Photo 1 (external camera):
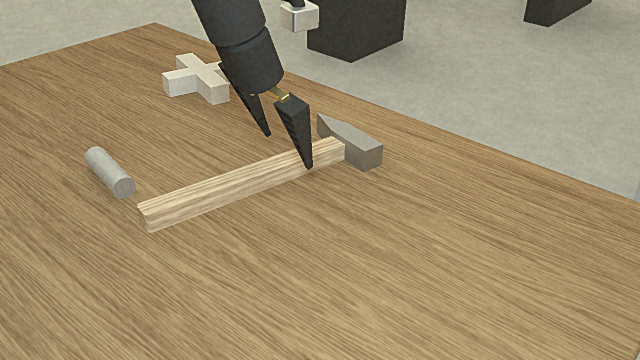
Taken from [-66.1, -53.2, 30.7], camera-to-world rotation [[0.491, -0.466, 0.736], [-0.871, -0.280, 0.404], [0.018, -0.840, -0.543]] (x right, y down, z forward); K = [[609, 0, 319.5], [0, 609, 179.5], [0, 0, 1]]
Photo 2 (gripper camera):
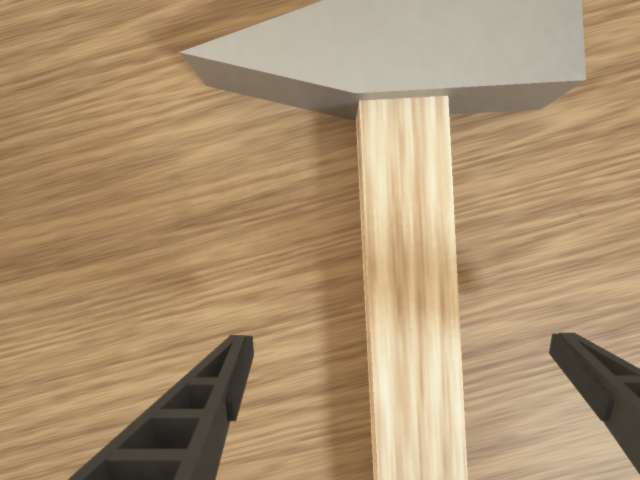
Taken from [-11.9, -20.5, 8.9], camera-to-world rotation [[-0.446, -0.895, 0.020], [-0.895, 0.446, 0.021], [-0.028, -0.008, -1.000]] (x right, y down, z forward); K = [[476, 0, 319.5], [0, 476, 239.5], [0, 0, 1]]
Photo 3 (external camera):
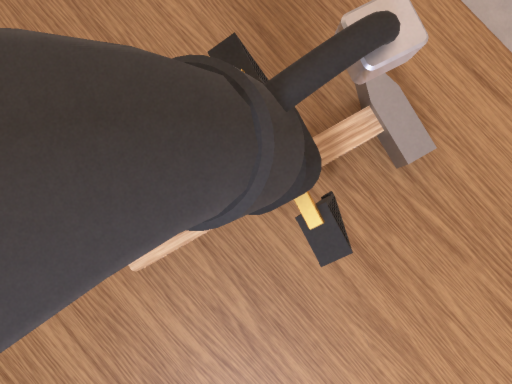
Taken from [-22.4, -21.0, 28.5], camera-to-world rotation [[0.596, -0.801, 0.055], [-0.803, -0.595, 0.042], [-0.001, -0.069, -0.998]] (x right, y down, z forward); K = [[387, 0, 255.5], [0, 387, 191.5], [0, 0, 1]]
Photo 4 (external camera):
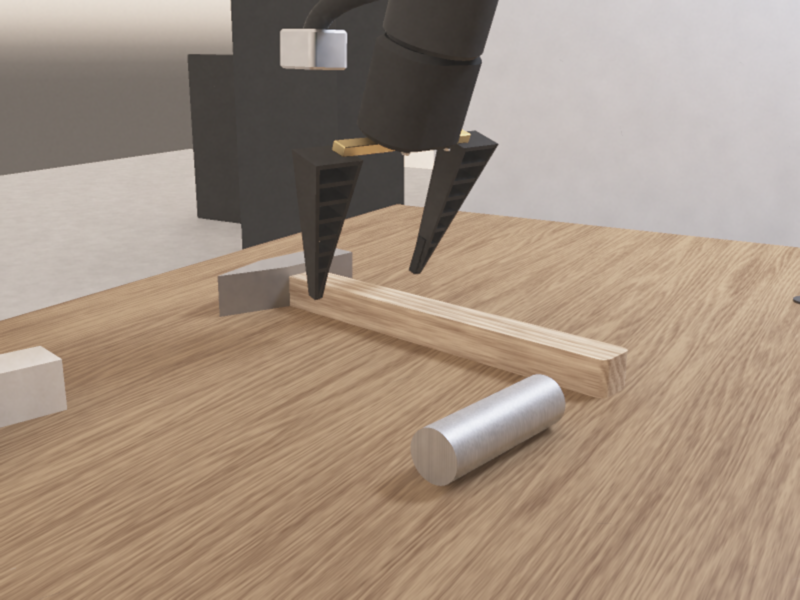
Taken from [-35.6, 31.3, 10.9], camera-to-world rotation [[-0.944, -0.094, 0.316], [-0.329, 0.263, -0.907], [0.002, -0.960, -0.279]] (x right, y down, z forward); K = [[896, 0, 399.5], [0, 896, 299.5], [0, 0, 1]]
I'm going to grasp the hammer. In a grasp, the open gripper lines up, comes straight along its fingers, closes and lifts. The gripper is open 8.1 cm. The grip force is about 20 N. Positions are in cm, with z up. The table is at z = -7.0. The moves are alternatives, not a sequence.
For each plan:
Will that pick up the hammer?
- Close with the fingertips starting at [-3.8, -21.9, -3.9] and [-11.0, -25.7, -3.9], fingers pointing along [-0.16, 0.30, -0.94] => No.
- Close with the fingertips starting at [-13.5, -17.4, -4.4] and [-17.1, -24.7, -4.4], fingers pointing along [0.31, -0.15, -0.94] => No.
